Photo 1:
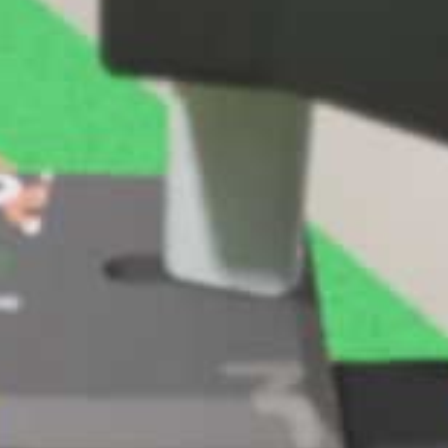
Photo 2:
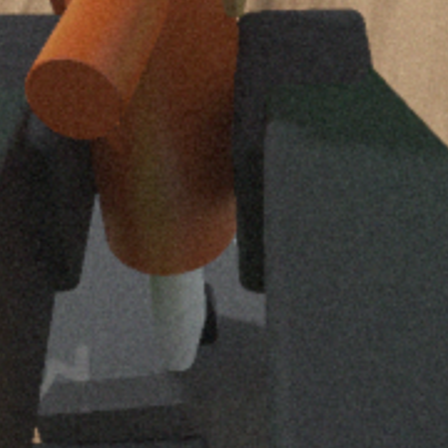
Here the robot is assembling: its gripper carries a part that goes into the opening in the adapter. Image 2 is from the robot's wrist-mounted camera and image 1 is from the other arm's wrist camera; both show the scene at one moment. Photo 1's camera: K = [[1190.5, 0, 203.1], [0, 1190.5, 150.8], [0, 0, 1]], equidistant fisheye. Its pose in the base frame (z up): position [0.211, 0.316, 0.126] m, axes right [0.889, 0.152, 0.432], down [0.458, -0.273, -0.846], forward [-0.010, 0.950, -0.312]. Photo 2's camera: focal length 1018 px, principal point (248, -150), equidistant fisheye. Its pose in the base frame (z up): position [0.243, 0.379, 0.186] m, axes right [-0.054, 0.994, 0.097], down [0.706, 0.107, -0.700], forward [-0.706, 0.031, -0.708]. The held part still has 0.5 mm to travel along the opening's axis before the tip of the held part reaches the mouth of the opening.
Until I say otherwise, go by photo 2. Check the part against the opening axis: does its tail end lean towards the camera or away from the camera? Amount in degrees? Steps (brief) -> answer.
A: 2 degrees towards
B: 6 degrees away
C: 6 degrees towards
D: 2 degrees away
If it were straight, the part would be seen about 42° from end-on
It's seen about 40° from end-on
Its tail end leans 42 - 40 = 2° towards the camera, so its tip points away from the camera
=> A
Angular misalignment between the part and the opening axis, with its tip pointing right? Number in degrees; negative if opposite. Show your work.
Tip at (183, 337)
30 mm back along its center line: (157, 59)
If it were straight, that would be at (154, 49)
The difference has a component of 2.4 px right
At about 14.31 px/mm, that's 2.4 / 14.31 = 0.2 mm
Its tail end leans asin(0.2 / 30) = 0° that way
=> 0
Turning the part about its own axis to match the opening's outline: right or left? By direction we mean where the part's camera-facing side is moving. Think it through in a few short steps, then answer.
Across its tip, its midline runs from (166, 335) to (199, 339)
Matched to the opening, that would run from (166, 339) to (199, 336)
So it's rolled about 18° left
=> Right
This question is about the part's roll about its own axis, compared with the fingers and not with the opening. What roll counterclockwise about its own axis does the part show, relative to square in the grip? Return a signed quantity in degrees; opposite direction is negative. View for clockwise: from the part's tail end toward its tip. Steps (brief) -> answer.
Across its tip, its midline runs from (166, 335) to (199, 339)
Square in the fingers, that would run from (166, 337) to (199, 337)
So it's rolled about 9° clockwise
=> -9
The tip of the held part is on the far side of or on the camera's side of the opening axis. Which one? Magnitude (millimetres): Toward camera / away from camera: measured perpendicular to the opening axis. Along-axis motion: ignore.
Camera's side, 3.5 mm
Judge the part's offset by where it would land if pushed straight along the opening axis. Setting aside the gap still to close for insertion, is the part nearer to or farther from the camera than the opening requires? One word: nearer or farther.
nearer
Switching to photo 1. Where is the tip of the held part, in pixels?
(231, 275)
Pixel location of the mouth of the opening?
(173, 268)
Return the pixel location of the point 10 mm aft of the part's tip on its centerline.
(241, 118)
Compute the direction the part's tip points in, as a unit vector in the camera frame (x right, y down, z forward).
[-0.05, 0.91, 0.41]
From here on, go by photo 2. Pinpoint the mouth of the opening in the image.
(198, 312)
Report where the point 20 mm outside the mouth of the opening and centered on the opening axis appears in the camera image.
(183, 137)
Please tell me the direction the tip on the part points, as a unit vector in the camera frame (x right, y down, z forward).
[0.02, 0.92, 0.39]
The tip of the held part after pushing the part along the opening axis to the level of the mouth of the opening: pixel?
(183, 341)
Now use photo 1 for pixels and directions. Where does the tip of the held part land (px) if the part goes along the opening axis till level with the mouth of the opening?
(231, 283)
